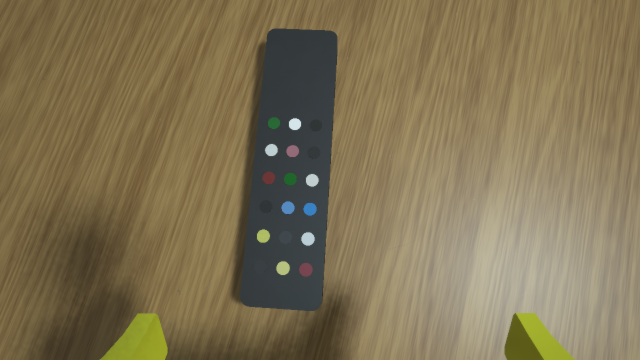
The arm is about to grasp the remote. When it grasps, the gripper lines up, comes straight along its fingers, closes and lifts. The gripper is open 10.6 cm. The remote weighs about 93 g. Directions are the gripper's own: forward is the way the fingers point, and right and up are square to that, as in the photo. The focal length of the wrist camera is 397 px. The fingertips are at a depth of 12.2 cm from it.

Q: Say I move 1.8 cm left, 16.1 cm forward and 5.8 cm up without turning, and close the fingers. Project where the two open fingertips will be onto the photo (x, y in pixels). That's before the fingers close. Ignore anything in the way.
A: (213, 51) and (389, 47)

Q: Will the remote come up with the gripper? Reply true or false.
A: true

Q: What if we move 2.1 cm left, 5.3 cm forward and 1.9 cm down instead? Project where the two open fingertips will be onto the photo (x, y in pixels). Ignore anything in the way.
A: (169, 266) and (404, 265)

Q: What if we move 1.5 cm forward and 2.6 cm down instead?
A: (192, 349) and (478, 349)

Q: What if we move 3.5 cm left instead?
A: (51, 331) and (391, 331)

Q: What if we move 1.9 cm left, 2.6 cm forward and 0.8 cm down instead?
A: (143, 292) and (425, 291)

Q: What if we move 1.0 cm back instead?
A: (150, 359) and (522, 359)

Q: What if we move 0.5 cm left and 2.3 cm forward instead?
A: (173, 281) and (468, 279)
